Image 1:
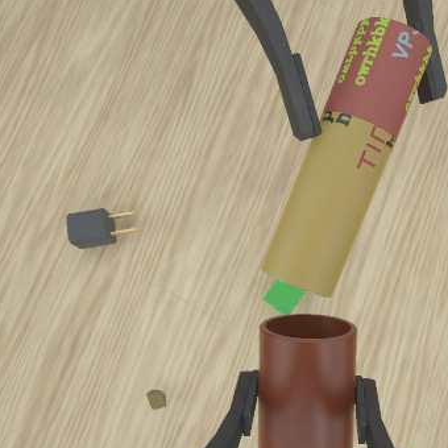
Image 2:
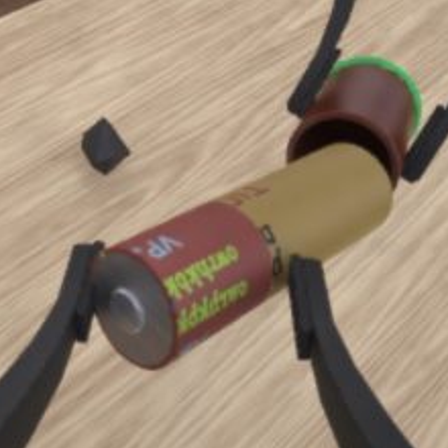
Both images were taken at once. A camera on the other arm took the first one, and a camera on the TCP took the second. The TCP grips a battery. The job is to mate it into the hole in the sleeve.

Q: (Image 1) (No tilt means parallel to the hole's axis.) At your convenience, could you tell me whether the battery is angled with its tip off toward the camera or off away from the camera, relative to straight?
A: Toward
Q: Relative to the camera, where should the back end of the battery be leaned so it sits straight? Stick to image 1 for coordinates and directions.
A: Toward the camera
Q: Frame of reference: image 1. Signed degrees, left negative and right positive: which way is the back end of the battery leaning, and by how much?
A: +21°
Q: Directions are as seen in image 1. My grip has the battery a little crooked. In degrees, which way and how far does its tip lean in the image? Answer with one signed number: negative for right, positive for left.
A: 21°
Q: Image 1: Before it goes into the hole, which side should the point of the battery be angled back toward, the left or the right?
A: It should be angled back toward the right.
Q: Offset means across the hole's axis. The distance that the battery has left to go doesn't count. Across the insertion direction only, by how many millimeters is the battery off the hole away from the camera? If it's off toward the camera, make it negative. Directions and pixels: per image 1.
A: -2 mm
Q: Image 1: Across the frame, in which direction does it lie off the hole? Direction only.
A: left
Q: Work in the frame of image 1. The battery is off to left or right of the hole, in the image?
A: Left
